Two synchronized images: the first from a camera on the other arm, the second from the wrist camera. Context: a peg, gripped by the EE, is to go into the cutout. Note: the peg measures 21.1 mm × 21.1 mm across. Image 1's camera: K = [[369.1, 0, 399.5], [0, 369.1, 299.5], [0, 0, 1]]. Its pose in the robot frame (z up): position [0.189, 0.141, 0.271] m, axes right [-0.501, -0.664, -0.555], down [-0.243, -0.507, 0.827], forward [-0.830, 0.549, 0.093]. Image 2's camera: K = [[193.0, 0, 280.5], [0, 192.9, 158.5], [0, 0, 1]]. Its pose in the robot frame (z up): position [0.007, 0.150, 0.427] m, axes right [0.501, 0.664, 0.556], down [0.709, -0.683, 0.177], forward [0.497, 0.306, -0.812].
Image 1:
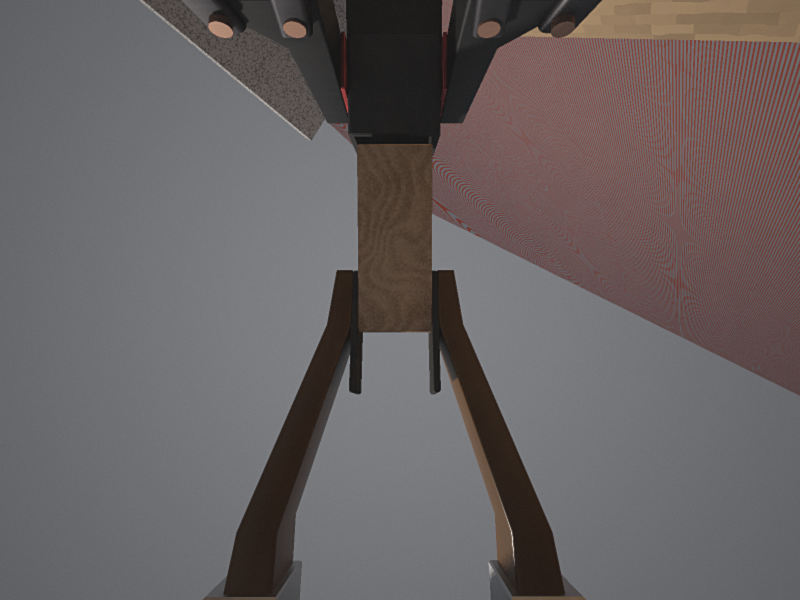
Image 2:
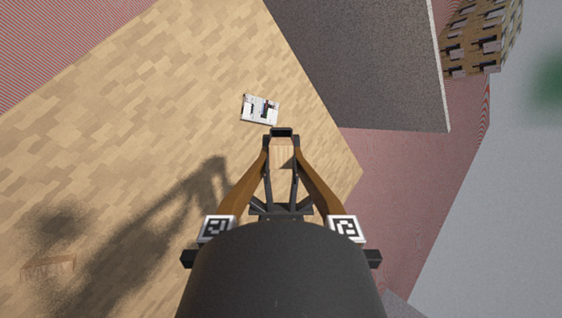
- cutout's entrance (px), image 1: (394, 147)
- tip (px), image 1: (395, 155)
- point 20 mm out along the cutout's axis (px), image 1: (395, 210)
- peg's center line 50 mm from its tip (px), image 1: (395, 317)
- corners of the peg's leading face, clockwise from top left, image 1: (358, 144), (431, 144), (425, 164), (365, 164)
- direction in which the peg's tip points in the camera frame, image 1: [0.00, -1.00, -0.08]
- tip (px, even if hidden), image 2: (281, 146)
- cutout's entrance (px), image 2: (281, 140)
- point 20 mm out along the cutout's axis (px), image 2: (281, 141)
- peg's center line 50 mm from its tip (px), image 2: (281, 156)
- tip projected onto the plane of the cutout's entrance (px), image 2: (280, 146)
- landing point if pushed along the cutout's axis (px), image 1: (395, 141)
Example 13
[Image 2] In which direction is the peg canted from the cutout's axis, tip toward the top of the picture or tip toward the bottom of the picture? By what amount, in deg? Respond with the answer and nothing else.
up, 3 deg
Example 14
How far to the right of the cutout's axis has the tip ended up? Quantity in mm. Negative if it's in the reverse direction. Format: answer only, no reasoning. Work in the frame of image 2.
-0.2
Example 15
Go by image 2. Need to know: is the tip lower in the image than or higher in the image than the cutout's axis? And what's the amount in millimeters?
lower, 7.1 mm
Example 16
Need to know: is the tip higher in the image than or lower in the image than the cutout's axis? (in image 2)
lower
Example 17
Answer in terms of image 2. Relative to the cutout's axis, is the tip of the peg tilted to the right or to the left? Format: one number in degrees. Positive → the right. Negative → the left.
0
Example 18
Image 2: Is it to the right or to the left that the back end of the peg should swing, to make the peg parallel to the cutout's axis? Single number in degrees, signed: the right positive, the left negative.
0
